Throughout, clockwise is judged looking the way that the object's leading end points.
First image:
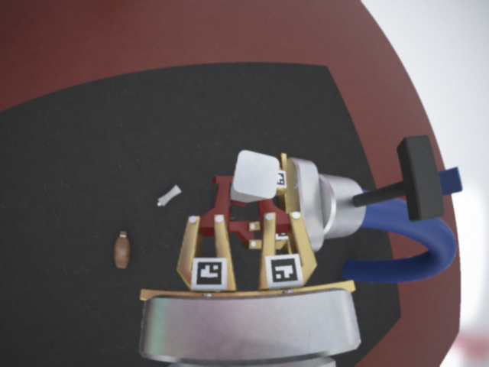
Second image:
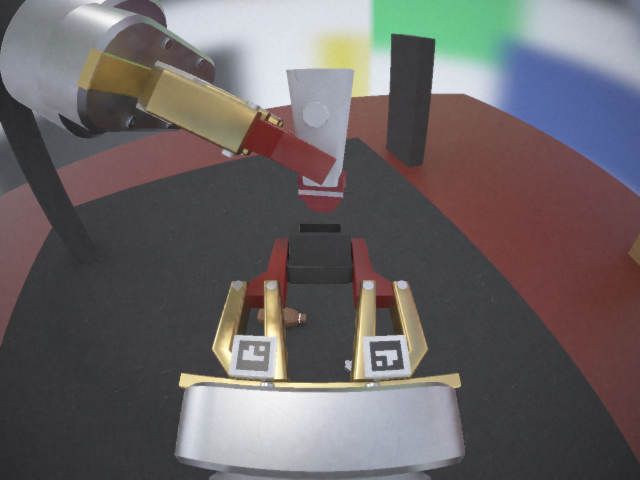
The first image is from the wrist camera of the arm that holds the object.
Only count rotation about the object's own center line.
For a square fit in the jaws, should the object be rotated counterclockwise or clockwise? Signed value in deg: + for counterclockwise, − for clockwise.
12
